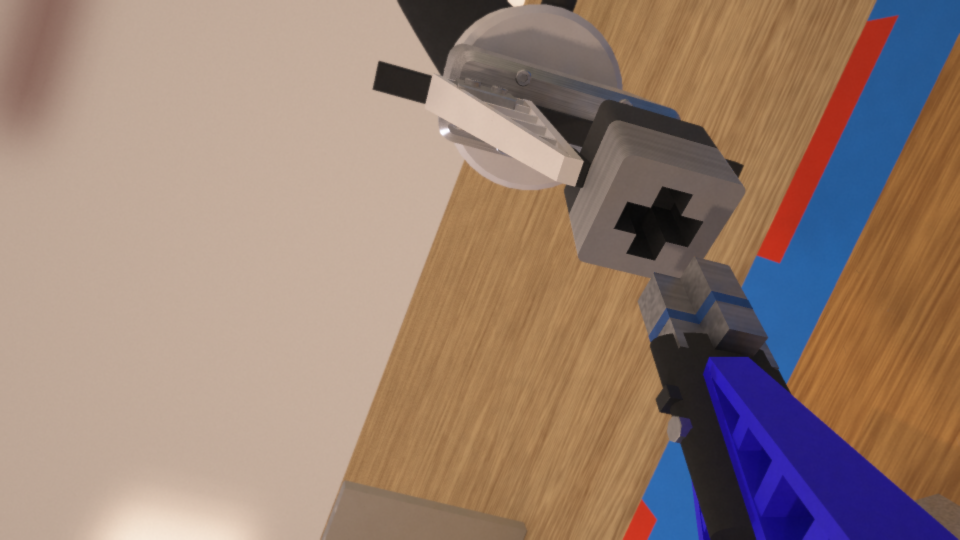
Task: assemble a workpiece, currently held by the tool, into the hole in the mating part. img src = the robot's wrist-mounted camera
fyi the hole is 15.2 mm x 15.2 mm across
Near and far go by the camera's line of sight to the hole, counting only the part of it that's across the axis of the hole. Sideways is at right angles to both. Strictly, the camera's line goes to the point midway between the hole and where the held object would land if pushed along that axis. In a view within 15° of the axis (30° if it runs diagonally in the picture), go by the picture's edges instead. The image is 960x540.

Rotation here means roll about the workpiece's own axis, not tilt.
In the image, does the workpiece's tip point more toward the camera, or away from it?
Away
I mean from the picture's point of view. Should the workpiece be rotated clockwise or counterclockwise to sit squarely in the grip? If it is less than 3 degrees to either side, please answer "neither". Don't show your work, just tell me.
Counterclockwise
